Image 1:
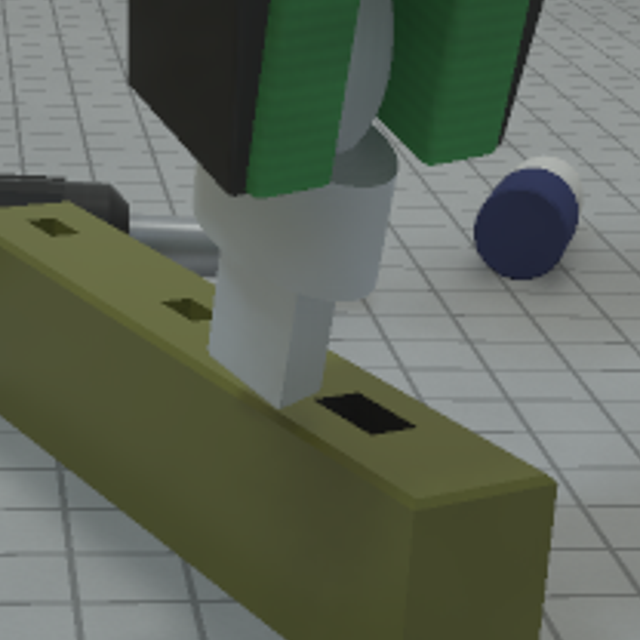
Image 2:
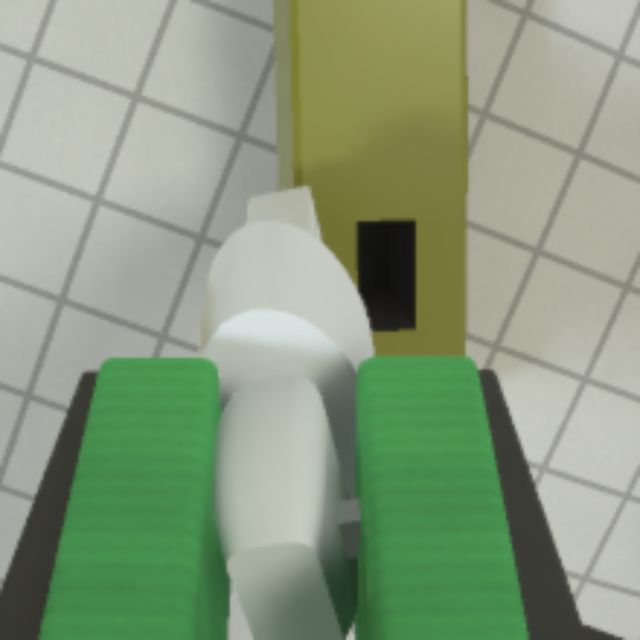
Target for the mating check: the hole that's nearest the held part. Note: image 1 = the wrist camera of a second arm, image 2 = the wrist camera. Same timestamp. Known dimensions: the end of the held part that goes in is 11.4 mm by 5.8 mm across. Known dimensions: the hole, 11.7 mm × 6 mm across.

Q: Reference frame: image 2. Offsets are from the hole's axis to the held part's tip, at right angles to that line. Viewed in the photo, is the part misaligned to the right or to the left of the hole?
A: Left
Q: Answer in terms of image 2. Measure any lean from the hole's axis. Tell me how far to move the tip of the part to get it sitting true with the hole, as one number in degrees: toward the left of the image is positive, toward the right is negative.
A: 5°
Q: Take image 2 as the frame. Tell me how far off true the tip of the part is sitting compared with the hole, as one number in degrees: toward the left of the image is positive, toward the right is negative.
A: -5°
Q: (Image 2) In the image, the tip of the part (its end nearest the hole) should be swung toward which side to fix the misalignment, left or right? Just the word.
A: left
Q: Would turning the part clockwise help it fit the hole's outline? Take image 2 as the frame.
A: Yes.
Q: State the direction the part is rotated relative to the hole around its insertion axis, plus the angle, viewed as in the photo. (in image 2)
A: counterclockwise, 12°
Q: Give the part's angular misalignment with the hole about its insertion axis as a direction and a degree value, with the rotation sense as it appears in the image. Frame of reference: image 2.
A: anticlockwise 12 deg
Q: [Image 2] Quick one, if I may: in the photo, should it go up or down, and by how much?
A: Down, 4.8 mm
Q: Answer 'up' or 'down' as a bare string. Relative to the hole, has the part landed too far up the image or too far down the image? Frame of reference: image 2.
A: up
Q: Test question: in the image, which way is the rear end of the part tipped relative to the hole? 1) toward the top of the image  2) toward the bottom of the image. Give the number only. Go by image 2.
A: 2
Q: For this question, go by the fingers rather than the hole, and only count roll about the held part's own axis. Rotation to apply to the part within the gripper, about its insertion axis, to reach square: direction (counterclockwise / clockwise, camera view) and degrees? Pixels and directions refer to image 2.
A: clockwise, 12°
